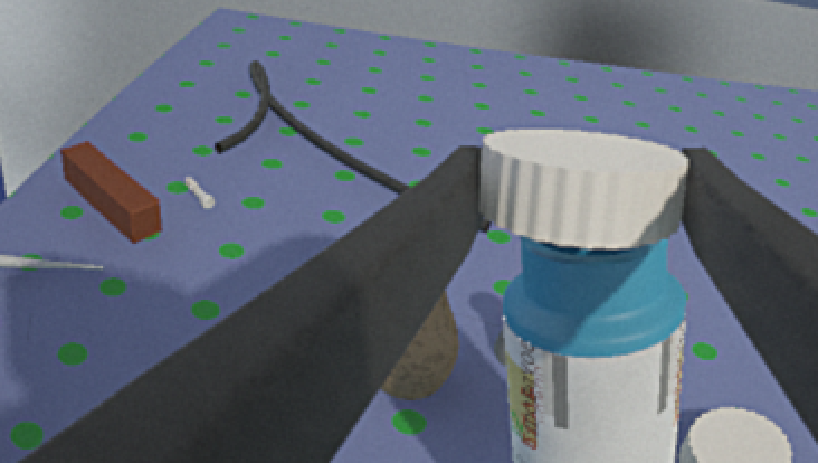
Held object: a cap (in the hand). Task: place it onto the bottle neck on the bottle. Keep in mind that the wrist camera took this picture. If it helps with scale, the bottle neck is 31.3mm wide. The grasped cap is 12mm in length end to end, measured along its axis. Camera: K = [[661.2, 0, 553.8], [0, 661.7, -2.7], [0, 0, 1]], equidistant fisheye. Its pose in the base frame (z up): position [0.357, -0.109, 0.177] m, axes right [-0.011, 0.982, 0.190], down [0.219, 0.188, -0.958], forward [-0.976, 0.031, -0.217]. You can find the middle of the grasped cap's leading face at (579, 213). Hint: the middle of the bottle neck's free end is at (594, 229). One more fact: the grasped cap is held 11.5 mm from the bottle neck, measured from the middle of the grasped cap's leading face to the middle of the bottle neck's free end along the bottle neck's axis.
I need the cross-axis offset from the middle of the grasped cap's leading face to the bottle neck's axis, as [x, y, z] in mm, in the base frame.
[-18.1, 3.9, -1.9]
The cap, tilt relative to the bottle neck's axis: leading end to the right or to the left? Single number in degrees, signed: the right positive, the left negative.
-7
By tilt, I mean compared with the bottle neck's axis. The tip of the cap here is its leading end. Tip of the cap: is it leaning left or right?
Left.
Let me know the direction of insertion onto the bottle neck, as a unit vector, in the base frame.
[0.15, 0.21, -0.97]
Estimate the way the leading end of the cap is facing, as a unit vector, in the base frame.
[0.25, 0.09, -0.96]
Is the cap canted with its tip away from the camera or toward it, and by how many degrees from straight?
Tip toward the camera, 7°
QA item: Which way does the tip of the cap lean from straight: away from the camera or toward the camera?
The tip leans 7° toward the camera.
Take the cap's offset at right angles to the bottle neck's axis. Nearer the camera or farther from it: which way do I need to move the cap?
Farther from it.
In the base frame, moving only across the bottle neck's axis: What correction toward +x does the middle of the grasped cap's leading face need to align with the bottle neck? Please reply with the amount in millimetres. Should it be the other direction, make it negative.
-18.1
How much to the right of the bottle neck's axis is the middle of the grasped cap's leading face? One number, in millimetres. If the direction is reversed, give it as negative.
-2.9
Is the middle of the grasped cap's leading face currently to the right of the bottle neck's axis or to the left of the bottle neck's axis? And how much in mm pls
left, 2.9 mm
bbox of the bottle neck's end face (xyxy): [523, 203, 665, 261]
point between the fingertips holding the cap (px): (582, 183)
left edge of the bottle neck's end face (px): (523, 230)
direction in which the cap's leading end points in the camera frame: [-0.10, 0.99, -0.04]
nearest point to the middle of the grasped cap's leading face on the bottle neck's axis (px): (593, 179)
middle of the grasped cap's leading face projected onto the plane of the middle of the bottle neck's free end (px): (579, 269)
